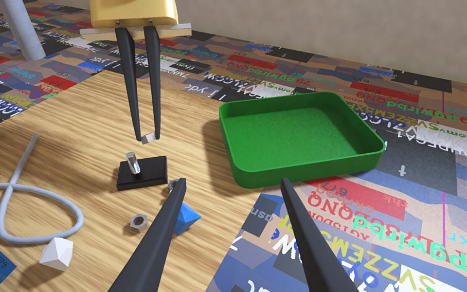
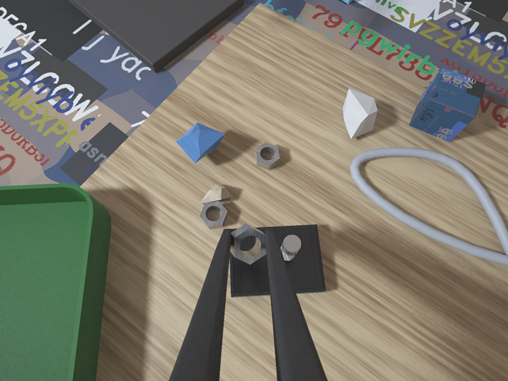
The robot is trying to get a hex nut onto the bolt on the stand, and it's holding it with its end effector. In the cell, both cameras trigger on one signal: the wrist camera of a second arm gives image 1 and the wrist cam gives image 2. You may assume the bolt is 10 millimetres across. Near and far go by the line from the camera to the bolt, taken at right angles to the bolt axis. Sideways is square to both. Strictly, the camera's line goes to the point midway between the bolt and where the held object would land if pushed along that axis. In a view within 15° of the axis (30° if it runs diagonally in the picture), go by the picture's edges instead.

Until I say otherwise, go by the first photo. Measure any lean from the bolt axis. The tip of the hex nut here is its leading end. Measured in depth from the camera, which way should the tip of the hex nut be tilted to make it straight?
Away from the camera
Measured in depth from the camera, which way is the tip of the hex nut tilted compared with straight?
Toward the camera
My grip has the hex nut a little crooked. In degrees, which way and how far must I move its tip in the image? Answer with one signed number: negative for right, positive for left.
7.2°
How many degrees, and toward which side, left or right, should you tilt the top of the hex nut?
7.2 degrees, right
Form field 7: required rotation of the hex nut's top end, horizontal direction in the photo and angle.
Right, 7.2°
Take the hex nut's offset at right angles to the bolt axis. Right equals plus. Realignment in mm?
-25 mm
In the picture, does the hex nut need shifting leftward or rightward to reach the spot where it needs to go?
It needs shifting leftward.
